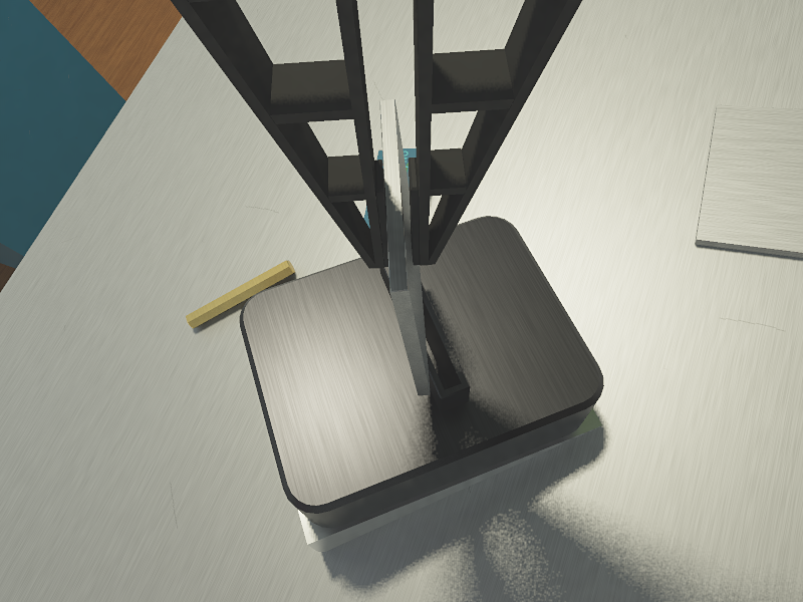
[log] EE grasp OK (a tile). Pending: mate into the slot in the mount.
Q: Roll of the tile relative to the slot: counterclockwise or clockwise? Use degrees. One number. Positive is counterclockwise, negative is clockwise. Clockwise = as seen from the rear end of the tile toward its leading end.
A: -18
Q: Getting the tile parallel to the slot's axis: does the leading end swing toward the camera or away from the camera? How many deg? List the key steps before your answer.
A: If it were straight, the tile would be seen about 28° from end-on
It's seen about 26° from end-on
Its rear end leans 28 - 26 = 2° toward the camera, so its leading end points away from the camera
=> toward, 2°
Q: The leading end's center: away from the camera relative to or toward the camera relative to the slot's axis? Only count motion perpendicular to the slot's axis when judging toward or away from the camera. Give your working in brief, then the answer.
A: Leading end at [418, 317], slot at [420, 315]
Gap along the axis ≈ 3.6 mm
Pushed straight in, it lands at [418, 322]
Its miss has a component of 7.8 px toward the camera
Scale that way ≈ 2.77 px/mm
Offset = 7.8 / 2.77 = 2.8 mm
=> toward
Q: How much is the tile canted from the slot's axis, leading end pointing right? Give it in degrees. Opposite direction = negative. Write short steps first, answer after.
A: Leading end at [418, 317]
50 mm back along its center line: [400, 227]
If it were straight, that would be at [412, 219]
The difference has a component of 12.0 px left
At about 4.21 px/mm, that's 12.0 / 4.21 = 2.9 mm
Its rear end leans asin(2.9 / 50) = 3° that way, so its leading end points right
=> 3
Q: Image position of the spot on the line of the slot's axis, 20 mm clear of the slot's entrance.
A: [418, 282]
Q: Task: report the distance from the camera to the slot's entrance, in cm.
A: 18.7 cm
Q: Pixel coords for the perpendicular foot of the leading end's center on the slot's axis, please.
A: [420, 309]
